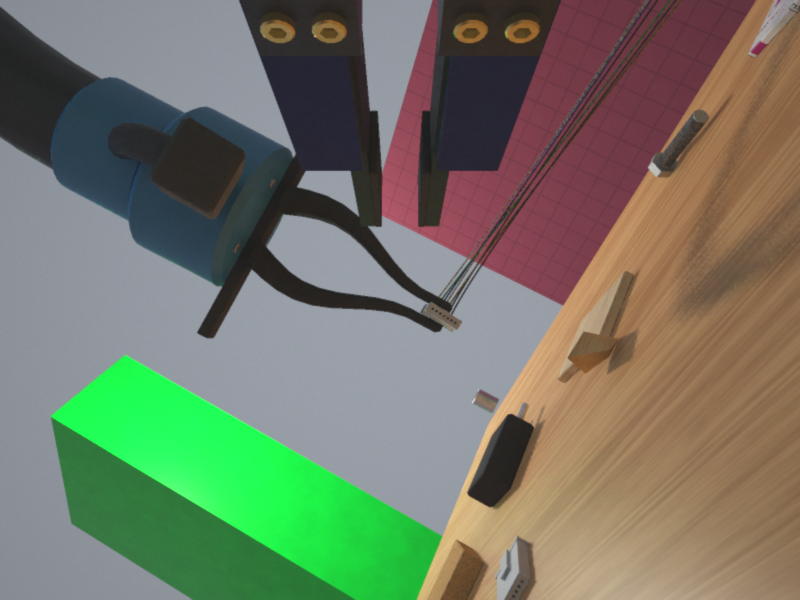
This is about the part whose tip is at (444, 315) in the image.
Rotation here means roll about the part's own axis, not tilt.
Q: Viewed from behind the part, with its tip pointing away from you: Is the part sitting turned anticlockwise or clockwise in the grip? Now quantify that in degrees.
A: 4° anticlockwise
